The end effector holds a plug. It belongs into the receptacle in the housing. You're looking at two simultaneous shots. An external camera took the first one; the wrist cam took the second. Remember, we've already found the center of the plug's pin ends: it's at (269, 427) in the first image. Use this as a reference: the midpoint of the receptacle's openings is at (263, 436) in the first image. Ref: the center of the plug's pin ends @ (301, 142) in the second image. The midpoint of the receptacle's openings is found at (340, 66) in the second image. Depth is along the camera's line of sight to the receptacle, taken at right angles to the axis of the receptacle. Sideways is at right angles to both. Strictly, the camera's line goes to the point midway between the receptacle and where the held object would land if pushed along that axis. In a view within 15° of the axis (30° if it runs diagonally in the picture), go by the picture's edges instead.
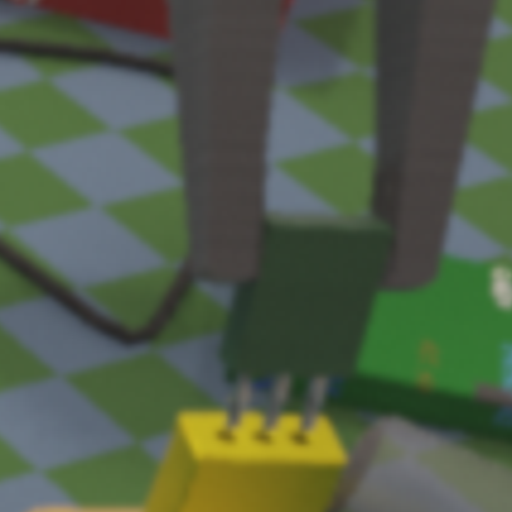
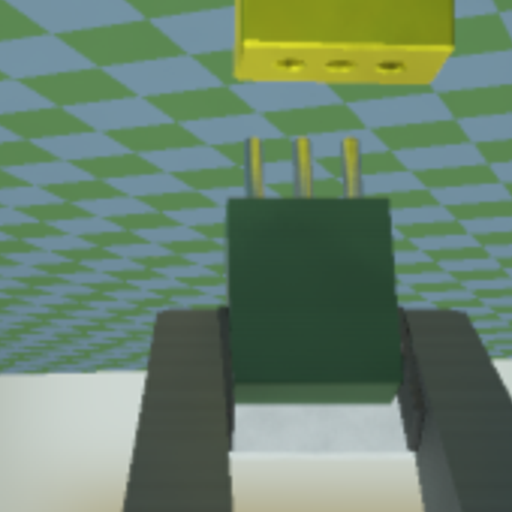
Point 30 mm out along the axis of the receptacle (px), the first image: (338, 248)
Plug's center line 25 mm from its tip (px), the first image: (317, 245)
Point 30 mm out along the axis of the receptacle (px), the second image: (338, 363)
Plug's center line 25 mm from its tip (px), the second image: (312, 362)
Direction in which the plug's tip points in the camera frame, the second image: [0.00, -0.93, 0.37]
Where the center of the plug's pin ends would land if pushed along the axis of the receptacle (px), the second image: (302, 86)
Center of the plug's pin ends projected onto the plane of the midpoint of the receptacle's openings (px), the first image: (254, 463)
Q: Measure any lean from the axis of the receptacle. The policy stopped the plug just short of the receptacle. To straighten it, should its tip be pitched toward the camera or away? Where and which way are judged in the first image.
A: Its tip should be pitched away from the camera.
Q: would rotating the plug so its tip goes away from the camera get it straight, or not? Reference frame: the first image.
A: yes
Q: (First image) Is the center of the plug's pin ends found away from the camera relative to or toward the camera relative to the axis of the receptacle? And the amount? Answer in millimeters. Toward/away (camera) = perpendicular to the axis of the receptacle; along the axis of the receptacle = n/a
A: Toward, 7.1 mm
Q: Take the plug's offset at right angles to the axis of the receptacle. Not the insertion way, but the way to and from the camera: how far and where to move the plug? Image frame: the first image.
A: 7.1 mm farther from the camera
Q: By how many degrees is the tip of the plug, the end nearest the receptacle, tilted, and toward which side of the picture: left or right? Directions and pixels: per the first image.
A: 7° to the right
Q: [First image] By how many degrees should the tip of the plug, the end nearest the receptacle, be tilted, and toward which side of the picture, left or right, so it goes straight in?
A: 7° to the left
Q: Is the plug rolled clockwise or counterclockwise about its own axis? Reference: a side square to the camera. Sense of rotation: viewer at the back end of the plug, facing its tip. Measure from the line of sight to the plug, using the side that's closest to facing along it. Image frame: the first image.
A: Counterclockwise
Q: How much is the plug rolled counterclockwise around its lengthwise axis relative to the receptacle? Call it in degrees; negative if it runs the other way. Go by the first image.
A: +1
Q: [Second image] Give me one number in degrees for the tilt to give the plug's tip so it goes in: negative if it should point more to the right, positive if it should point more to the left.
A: -3°
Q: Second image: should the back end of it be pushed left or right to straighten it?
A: left
